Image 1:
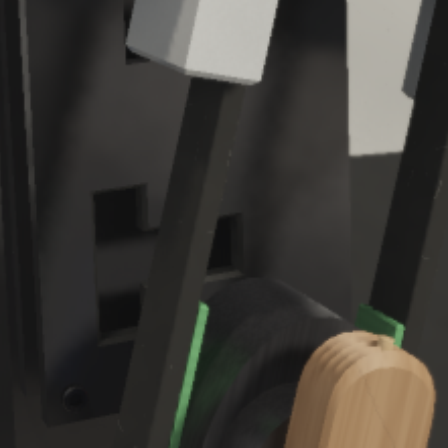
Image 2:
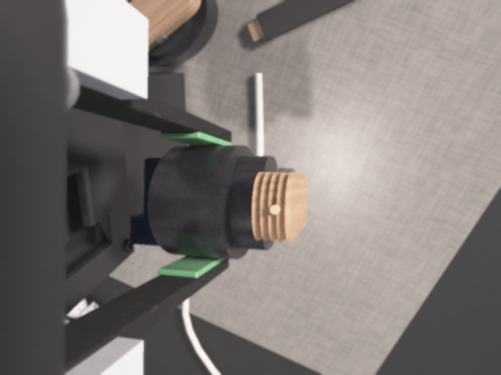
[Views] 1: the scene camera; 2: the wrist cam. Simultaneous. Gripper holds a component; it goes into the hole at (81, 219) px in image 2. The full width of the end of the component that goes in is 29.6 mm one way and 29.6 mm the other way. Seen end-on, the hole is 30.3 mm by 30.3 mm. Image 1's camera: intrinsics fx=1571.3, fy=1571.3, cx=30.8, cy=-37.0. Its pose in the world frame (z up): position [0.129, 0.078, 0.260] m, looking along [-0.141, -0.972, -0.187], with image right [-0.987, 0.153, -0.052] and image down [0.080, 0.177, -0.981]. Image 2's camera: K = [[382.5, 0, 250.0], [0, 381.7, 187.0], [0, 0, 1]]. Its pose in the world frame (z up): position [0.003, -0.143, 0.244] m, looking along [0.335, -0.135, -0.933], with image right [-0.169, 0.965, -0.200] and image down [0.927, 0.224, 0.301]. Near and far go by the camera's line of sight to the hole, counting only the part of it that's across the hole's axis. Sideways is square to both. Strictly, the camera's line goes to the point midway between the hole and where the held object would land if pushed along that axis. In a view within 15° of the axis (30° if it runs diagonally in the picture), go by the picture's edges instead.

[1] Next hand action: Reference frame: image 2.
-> Swing the component's tail end 2° toward the bottom of the picture and 3° to the far side, pivoting on its tip. Roll it 16° counterclockwise, as seen from its tail end. Move the component 9.4 mm toward the bottom of the picture and 21.9 mm to the near side. Then slide it straight in.
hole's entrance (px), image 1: (169, 256)
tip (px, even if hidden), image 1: (199, 395)
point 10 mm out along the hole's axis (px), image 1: (190, 274)
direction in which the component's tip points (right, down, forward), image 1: [-0.36, -0.13, 0.92]
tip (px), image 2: (150, 198)
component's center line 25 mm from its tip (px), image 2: (214, 200)
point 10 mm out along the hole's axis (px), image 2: (109, 222)
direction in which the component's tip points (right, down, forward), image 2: [-0.97, -0.03, 0.23]
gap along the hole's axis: 12.7 mm
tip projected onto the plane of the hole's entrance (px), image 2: (119, 195)
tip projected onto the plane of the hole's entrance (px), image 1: (173, 369)

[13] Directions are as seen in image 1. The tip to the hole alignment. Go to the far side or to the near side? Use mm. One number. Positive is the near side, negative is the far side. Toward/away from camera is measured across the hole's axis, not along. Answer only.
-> 18.0

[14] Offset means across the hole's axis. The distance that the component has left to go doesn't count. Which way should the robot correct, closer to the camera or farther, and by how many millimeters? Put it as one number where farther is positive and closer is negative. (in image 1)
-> -18.0 mm
